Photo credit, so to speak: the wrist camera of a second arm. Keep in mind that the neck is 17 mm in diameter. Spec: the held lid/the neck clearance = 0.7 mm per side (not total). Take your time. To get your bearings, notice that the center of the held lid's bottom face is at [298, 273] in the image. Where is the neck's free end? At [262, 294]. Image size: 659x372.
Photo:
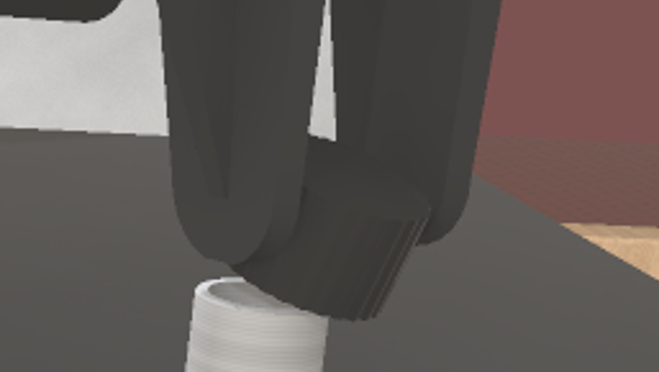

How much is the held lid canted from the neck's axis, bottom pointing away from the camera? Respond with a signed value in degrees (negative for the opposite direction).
9

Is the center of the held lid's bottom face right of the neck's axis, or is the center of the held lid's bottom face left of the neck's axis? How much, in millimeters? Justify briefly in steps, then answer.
Bottom at [298, 273], neck at [262, 294]
Gap along the axis ≈ 3.7 mm
Pushed straight on, it lands at [294, 301]
Its miss has a component of 32.7 px right
Scale that way ≈ 8.09 px/mm
Offset = 32.7 / 8.09 = 4.0 mm
Answer: Right, 4.0 mm

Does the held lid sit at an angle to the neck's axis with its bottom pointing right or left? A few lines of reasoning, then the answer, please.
Bottom at [298, 273]
10 mm back along its center line: [331, 205]
If it were straight, that would be at [308, 196]
The difference has a component of 23.4 px right
At about 8.27 px/mm, that's 23.4 / 8.27 = 2.8 mm
Its tail end leans asin(2.8 / 10) = 16° that way, so its bottom points left
Answer: Left
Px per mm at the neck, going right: 8.0
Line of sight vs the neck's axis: 76 deg
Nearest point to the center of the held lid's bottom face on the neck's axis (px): [266, 266]
